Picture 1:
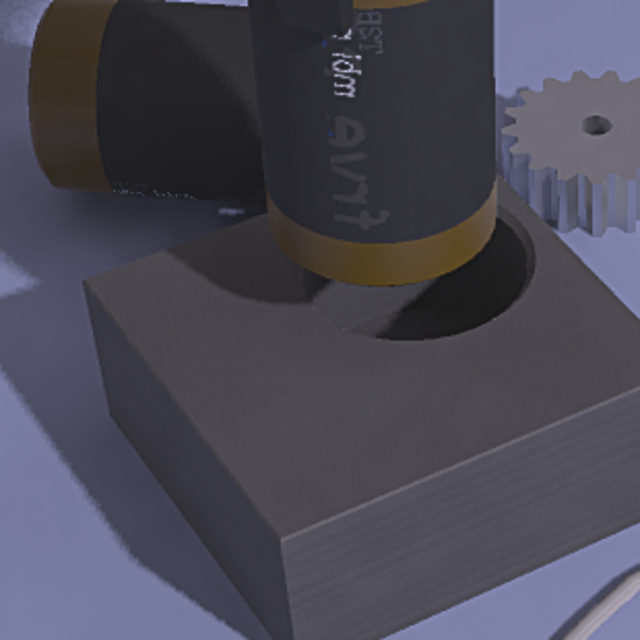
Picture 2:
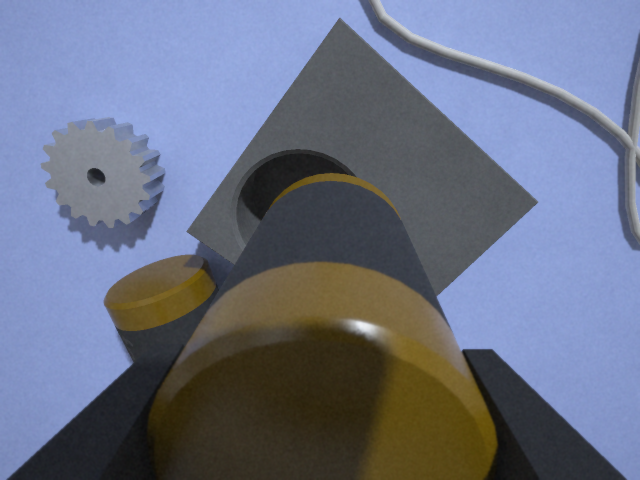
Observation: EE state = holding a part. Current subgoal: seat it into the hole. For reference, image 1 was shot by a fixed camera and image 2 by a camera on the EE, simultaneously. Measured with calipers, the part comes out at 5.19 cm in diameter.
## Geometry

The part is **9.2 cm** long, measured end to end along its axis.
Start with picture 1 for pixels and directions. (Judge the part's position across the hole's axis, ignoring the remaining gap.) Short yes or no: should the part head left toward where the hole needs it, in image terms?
No

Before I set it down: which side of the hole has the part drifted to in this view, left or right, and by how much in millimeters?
Left, 6 millimeters

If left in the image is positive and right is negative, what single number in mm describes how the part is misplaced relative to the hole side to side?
+6 mm

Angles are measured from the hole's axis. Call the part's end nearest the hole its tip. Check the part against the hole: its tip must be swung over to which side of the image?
Right

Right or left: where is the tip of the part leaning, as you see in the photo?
left

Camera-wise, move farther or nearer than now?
Farther

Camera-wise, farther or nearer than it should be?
Nearer

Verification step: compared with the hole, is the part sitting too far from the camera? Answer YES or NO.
NO
